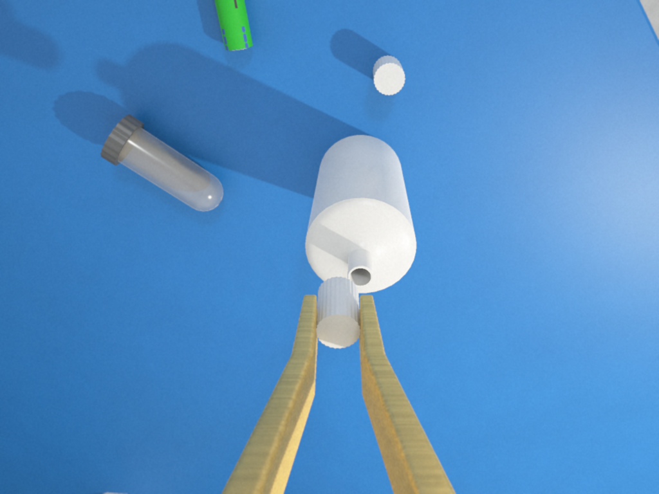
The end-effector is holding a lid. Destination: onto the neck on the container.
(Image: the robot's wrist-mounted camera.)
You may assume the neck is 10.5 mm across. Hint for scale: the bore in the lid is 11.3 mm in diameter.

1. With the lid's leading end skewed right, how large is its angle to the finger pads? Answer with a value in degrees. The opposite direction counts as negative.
0
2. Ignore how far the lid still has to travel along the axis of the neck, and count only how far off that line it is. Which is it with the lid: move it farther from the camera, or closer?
Move it farther from the camera, 0.9 mm.
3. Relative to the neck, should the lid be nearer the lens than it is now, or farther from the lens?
Farther
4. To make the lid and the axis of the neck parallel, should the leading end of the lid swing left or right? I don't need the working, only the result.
Right
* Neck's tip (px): [360, 277]
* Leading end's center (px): [338, 292]
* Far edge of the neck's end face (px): [360, 287]
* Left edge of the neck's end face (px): [347, 276]
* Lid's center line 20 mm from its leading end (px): [338, 327]
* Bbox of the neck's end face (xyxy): [347, 266, 373, 287]
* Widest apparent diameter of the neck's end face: 26 px
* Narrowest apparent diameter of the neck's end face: 21 px
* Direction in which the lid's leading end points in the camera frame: [0.00, -0.52, 0.85]
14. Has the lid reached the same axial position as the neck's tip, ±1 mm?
No
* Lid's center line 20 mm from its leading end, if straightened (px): [335, 327]
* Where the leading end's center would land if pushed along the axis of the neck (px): [339, 274]
